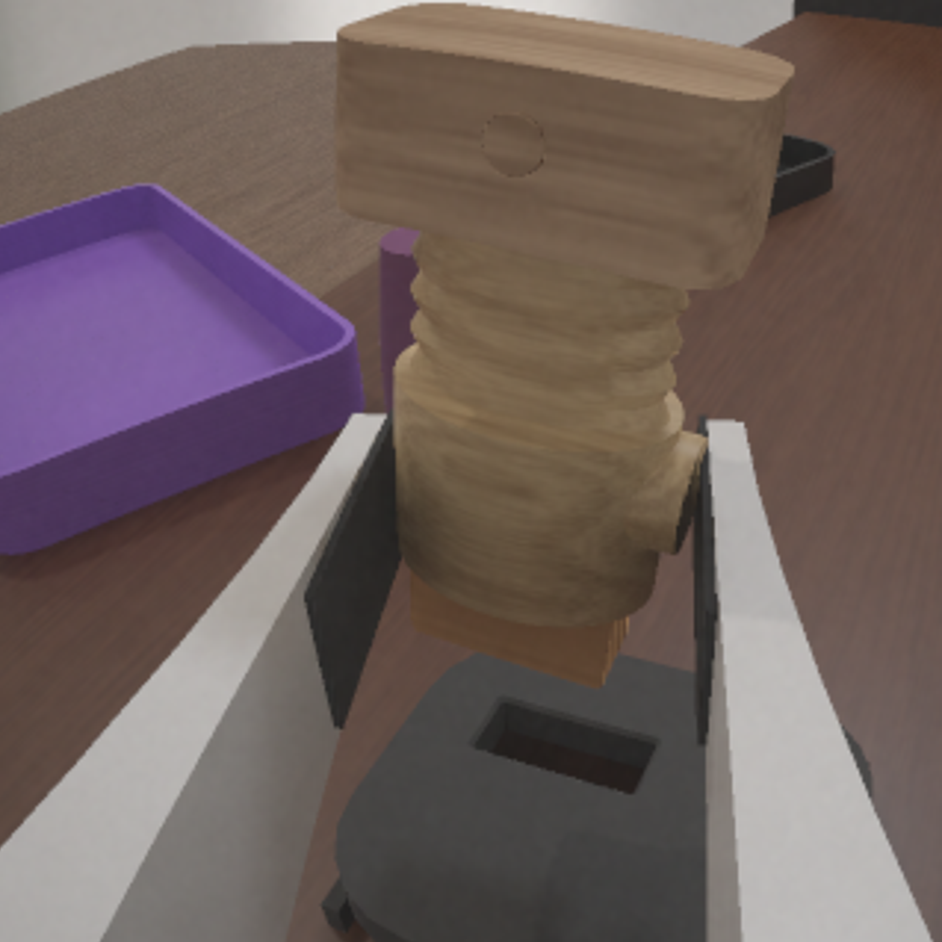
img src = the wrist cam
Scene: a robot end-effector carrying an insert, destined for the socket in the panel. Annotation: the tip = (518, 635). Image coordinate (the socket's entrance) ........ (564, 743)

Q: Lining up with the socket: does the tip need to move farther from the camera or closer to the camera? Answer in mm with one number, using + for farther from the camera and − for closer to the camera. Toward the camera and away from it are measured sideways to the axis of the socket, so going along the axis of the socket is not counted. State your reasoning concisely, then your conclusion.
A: Tip at (518, 635), socket at (564, 743)
Gap along the axis ≈ 29.9 mm
Pushed straight in, it lands at (533, 788)
Its miss has a component of 42.8 px closer to the camera
Scale that way ≈ 5.07 px/mm
Offset = 42.8 / 5.07 = 8.4 mm
Answer: +8.4
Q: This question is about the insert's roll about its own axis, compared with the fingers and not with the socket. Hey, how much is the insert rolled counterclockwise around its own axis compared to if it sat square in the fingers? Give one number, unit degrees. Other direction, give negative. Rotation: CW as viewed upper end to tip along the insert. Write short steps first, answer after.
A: Across its tip, its midline runs from (432, 608) to (609, 663)
Square in the fingers, that would run from (425, 624) to (613, 646)
So it's rolled about 15° clockwise
Answer: -15
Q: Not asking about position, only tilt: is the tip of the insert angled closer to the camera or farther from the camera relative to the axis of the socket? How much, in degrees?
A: farther, 3°
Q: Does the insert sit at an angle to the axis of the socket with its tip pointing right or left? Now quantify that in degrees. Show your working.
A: Tip at (518, 635)
50 mm back along its center line: (546, 267)
If it were straight, that would be at (489, 256)
The difference has a component of 56.3 px right
At about 10.17 px/mm, that's 56.3 / 10.17 = 5.5 mm
Its upper end leans asin(5.5 / 50) = 6° that way, so its tip points left
Answer: left, 6°
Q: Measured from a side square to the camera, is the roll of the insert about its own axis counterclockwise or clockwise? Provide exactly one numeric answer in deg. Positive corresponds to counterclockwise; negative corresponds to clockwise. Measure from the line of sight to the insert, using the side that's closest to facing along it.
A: -19
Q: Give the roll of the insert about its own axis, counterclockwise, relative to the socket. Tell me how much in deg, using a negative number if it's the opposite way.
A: +3
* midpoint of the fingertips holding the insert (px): (548, 473)
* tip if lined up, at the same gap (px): (555, 590)
